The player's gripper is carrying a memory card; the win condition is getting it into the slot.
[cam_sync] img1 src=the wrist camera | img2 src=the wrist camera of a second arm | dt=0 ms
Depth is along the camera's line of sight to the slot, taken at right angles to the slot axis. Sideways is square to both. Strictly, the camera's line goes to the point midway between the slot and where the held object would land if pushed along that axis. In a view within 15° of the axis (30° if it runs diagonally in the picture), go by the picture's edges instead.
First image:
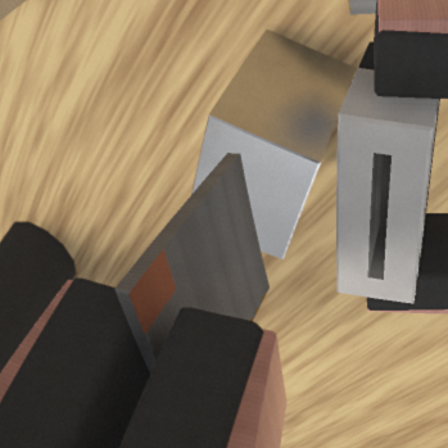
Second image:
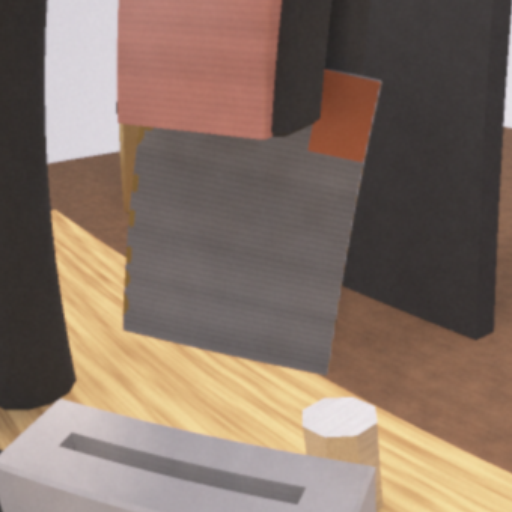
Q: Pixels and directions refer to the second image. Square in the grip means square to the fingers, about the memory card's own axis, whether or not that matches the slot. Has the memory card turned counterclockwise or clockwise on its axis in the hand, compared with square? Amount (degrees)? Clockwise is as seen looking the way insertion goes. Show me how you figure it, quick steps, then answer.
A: Across its leading end, its midline runs from (125, 327) to (327, 372)
Square in the fingers, that would run from (132, 321) to (324, 380)
So it's rolled about 9° counterclockwise
Answer: Counterclockwise, 9°
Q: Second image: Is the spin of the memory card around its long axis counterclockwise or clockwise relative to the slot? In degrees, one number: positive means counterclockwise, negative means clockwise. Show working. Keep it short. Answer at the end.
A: Across its leading end, its midline runs from (125, 327) to (327, 372)
Matched to the slot, that would run from (132, 321) to (324, 380)
So it's rolled about 9° counterclockwise
Answer: +9
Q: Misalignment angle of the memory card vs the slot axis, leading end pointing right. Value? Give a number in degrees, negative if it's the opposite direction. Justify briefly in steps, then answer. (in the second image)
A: Leading end at (223, 350)
20 mm back along its center line: (244, 173)
If it were straight, that would be at (220, 171)
The difference has a component of 24.6 px right
At about 9.51 px/mm, that's 24.6 / 9.51 = 2.6 mm
Its rear end leans asin(2.6 / 20) = 7° that way, so its leading end points left
Answer: -7
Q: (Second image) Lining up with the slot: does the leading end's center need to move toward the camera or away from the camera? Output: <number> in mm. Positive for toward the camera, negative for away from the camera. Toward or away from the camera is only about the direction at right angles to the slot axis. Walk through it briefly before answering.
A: The second image: leading end at (223, 350), slot at (174, 468)
The first image: leading end at (249, 223), slot at (378, 221)
Let g be the gap along the axis, d the offset away from the second image's camera, and s the offset to the right in the second image
s ≈ 6.3 mm
In the second image it looks 12.1 mm out along the axis: 0.82 g + 0.58 d - 0.03 s = 12.1
In the first image it looks -19.0 mm across the axis (right is positive): -0.82 d - 0.58 s = -19.0
Solving: g = 1.7 mm, d = 18.7 mm
Answer: +18.7
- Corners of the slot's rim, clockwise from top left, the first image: (373, 152), (391, 155), (383, 279), (367, 277)
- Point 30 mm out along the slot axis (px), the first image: (341, 391)
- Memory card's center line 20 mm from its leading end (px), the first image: (195, 308)
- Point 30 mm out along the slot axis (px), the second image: (150, 122)
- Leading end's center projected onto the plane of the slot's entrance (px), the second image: (224, 364)
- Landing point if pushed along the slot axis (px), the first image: (252, 216)
